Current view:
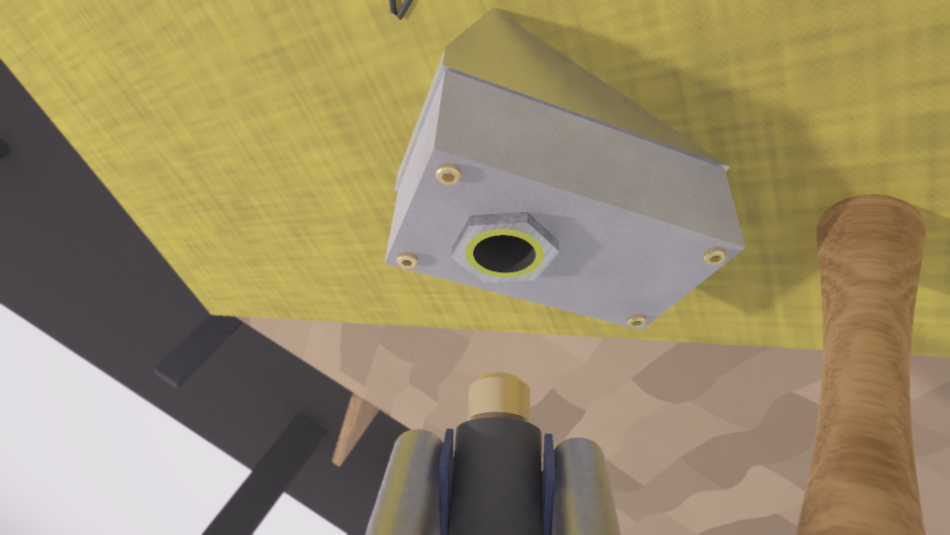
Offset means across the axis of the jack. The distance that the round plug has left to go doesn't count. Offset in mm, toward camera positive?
-20 mm

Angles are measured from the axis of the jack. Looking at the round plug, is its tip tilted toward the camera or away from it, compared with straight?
toward

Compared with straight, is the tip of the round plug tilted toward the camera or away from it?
The tip is tilted 2° toward the camera.

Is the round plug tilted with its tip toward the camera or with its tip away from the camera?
It's tilted 2° with its tip toward the camera.
